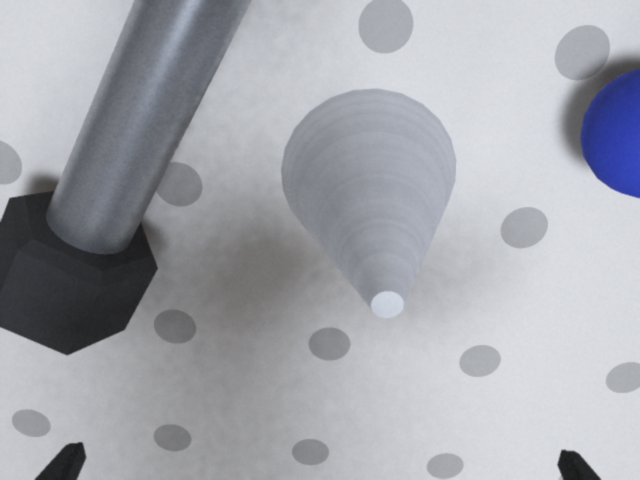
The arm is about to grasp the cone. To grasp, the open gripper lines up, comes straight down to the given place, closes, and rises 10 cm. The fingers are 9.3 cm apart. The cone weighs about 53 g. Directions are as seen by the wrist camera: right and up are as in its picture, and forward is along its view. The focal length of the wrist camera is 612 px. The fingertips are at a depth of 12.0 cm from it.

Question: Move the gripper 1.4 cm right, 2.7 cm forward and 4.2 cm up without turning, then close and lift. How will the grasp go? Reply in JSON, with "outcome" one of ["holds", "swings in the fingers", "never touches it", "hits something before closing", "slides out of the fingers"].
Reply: {"outcome": "holds"}

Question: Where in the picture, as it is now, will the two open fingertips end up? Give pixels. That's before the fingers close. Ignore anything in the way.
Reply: [186, 236] and [574, 241]

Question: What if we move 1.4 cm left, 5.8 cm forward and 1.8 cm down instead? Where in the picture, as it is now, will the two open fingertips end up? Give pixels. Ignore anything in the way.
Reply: [114, 444] and [434, 449]

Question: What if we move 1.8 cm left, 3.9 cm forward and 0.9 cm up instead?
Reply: [75, 361] and [432, 366]

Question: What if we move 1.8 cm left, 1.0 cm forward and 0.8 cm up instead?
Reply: [19, 394] and [457, 400]

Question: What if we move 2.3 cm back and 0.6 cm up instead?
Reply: [27, 459] and [612, 468]

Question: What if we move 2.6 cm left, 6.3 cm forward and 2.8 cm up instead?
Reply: [78, 282] and [389, 286]

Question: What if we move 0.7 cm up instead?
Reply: [85, 415] and [558, 422]

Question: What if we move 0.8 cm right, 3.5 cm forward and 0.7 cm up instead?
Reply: [168, 374] and [534, 379]
